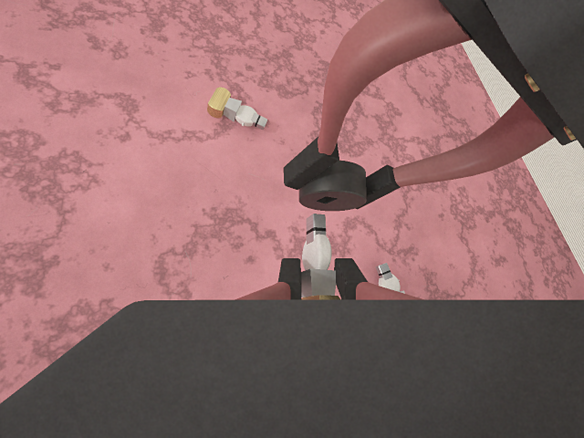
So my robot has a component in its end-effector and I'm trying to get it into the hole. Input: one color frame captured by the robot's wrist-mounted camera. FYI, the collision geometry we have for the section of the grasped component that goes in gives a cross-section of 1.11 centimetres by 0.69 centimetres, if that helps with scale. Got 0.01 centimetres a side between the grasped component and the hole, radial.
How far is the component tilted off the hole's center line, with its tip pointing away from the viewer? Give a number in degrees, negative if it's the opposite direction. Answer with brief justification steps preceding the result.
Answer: If it were straight, the component would be seen about 75° from end-on
It's seen about 70° from end-on
Its rear end leans 75 - 70 = 5° toward the viewer, so its tip points away from the viewer
So: 5
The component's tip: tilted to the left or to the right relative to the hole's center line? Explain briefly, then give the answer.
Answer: Tip at (315, 217)
30 mm back along its center line: (316, 274)
If it were straight, that would be at (313, 274)
The difference has a component of 3.2 px to the right
At about 2.02 px/mm, that's 3.2 / 2.02 = 1.6 mm
Its rear end leans asin(1.6 / 30) = 3° that way, so its tip points to the left
So: Left
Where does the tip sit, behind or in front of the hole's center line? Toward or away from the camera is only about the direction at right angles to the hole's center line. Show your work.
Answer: Tip at (315, 217), hole at (326, 200)
Gap along the axis ≈ 8.3 mm
Pushed straight in, it lands at (315, 202)
Its miss has a component of 2.1 px away from the viewer
Scale that way ≈ 0.58 px/mm
Offset = 2.1 / 0.58 = 3.6 mm
So: Behind
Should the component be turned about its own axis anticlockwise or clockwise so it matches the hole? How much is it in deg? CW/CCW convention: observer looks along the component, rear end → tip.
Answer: Clockwise, 5 degrees
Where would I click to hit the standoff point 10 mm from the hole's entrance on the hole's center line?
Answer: (326, 218)
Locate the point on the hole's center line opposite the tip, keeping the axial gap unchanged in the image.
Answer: (326, 215)
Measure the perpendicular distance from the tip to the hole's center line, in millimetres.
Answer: 6.7 mm
